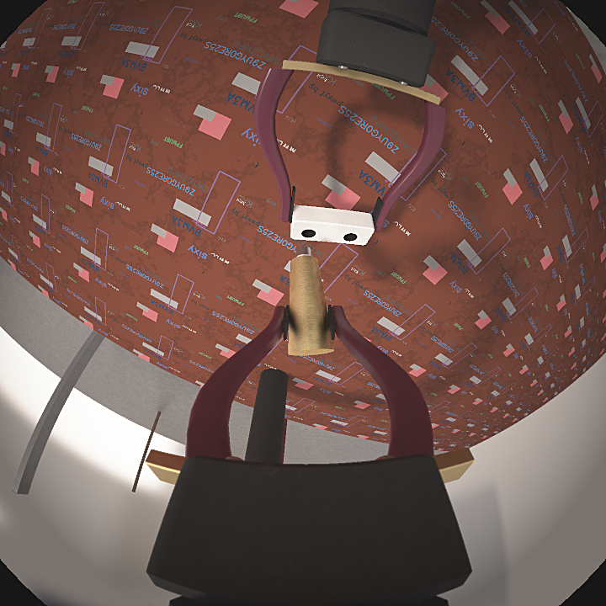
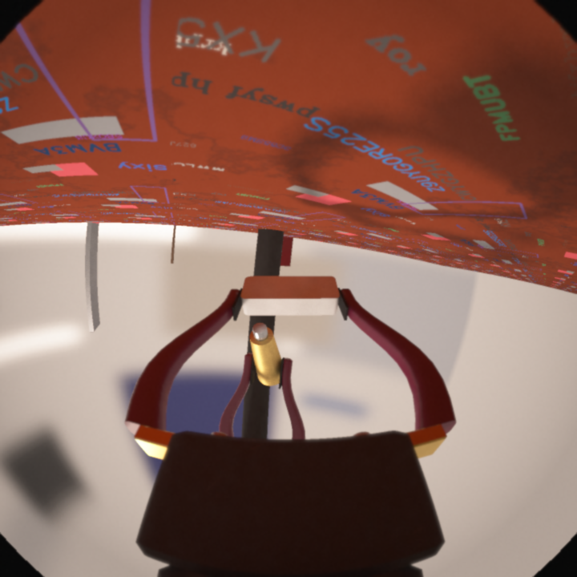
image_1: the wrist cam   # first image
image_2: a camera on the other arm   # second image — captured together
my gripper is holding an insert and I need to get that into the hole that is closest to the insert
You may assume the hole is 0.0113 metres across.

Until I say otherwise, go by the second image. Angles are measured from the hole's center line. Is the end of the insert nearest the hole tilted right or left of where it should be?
left
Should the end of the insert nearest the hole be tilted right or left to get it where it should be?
right
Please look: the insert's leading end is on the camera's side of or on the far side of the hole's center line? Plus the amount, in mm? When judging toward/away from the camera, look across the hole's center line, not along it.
6 mm to the camera's side
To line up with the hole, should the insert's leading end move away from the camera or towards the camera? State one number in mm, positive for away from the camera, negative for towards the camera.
6
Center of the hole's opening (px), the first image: (308, 233)
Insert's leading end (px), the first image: (303, 250)
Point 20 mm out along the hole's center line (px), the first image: (308, 255)
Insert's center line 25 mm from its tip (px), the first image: (305, 282)
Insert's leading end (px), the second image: (259, 327)
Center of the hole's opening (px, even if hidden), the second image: (264, 302)
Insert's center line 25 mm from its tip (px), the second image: (264, 346)
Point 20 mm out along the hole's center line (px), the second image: (266, 321)
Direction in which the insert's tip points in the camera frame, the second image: [-0.08, -0.76, -0.65]
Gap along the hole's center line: 20 mm
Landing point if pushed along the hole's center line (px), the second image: (256, 308)
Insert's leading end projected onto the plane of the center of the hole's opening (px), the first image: (303, 227)
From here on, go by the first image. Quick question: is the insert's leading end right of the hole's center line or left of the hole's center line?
Left
